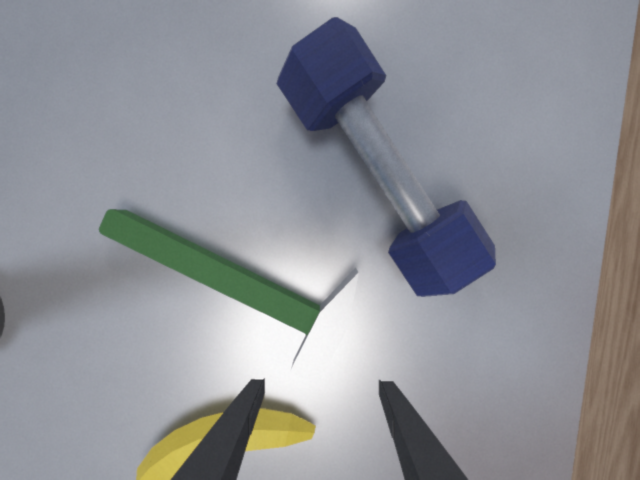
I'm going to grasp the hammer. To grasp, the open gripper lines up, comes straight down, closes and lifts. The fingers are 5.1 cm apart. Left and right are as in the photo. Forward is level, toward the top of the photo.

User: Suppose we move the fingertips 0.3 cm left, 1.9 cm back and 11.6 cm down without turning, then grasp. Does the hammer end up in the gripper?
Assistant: Yes.

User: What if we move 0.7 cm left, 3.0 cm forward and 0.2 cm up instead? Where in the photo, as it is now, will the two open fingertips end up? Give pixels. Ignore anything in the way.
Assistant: (248, 321) and (364, 322)

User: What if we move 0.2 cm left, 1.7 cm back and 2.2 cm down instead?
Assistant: (270, 393) and (367, 395)

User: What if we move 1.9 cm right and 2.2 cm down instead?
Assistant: (310, 363) and (409, 365)

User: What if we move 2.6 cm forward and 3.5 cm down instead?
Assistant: (276, 306) and (368, 307)
